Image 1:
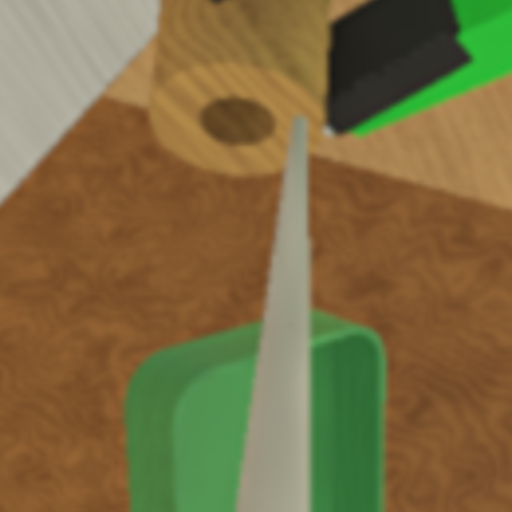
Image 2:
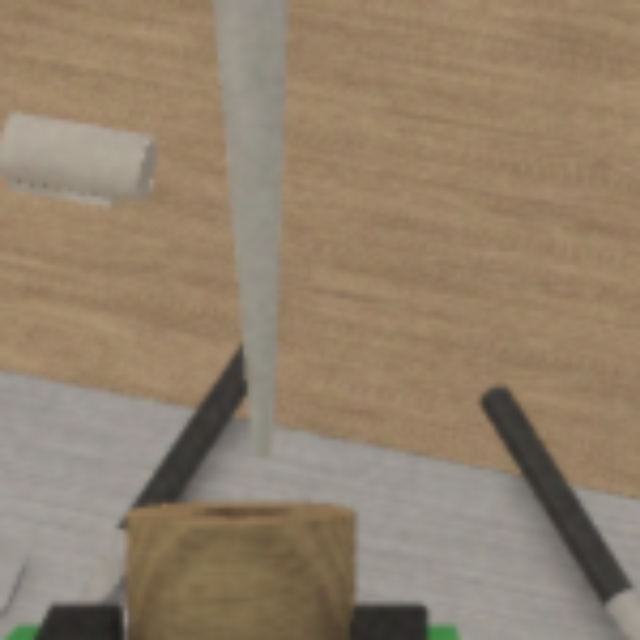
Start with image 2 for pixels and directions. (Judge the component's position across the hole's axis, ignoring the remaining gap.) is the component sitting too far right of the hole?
yes
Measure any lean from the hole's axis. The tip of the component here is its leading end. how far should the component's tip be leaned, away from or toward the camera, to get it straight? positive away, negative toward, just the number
+2°
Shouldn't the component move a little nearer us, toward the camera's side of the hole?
No
